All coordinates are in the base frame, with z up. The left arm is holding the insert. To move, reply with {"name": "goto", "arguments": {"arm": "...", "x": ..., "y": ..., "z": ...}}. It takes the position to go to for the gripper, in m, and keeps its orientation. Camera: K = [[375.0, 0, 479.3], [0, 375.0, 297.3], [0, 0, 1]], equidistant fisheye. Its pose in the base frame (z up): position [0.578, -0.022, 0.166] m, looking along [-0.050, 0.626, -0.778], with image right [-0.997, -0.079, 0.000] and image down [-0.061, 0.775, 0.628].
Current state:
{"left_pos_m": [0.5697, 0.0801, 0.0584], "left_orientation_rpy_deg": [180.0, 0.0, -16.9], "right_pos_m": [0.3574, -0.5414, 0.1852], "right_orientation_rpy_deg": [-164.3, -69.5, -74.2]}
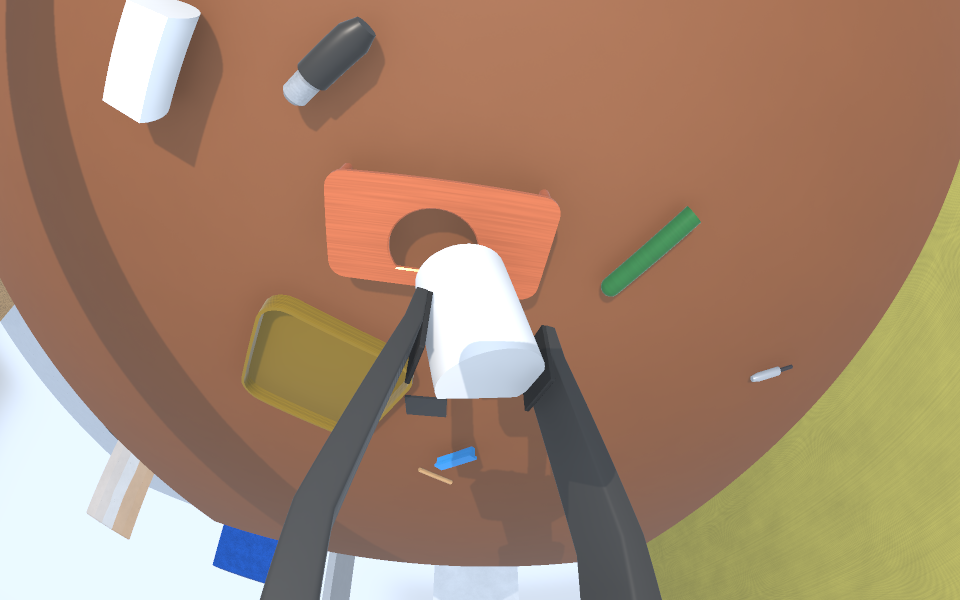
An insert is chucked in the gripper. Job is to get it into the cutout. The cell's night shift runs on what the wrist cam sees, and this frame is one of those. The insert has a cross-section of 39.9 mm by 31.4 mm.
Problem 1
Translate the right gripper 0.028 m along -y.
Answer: {"name": "goto", "arguments": {"arm": "right", "x": 0.3574, "y": -0.5694, "z": 0.1852}}
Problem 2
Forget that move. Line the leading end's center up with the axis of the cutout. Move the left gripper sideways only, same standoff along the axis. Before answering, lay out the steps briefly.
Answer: Now at [0.5697, 0.0801, 0.0584]
Move by [0.0139, -0.0040, 0.0000]
x: 0.5697 + 0.0139 = 0.5836
y: 0.0801 - 0.0040 = 0.0761
z: 0.0584 + 0.0000 = 0.0584
Answer: {"name": "goto", "arguments": {"arm": "left", "x": 0.5836, "y": 0.0761, "z": 0.0584}}
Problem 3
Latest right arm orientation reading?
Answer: [-164.3, -69.5, -74.2]
